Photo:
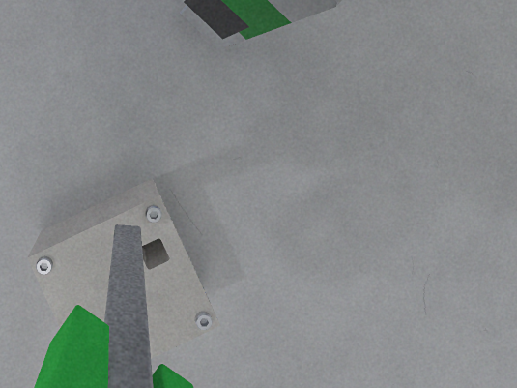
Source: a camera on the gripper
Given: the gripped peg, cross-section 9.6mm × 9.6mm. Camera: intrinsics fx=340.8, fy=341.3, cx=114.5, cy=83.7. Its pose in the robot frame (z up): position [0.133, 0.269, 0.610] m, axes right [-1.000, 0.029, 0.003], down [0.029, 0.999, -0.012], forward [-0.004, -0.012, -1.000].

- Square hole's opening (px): (154, 254)
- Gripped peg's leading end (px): (127, 238)
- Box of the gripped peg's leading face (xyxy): [113, 224, 140, 252]
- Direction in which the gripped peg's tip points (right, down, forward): [0.04, 0.01, 1.00]
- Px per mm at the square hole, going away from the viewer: 2.4
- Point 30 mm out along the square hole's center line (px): (165, 298)
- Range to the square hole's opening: 15.9 cm
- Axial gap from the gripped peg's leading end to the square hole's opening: 16.1 mm
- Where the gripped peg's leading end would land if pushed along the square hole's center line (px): (125, 221)
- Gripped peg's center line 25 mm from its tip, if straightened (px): (130, 275)
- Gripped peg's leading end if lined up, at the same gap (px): (159, 275)
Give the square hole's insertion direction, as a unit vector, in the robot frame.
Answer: [0.00, 0.00, -1.00]
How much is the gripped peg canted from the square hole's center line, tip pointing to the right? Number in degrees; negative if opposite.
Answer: 3
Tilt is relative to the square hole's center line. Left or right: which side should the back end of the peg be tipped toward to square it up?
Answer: Right
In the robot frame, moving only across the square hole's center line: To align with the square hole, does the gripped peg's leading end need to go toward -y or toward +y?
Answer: +y
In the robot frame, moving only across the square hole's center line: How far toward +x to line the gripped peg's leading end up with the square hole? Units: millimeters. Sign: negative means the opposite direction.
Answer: -11.4
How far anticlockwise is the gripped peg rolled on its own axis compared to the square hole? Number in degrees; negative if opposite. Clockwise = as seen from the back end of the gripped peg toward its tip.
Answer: -28
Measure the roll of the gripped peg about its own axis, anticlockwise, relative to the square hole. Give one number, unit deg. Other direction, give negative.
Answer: -28
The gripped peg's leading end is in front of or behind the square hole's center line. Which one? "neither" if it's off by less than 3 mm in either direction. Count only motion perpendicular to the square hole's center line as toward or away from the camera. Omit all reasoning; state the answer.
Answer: In front
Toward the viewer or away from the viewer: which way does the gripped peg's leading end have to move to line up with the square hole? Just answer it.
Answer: Away
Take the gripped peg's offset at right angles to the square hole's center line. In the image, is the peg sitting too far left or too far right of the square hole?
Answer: Left
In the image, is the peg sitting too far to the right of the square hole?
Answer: No
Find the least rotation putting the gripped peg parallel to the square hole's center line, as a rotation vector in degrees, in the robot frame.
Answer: [0, -3, 0]
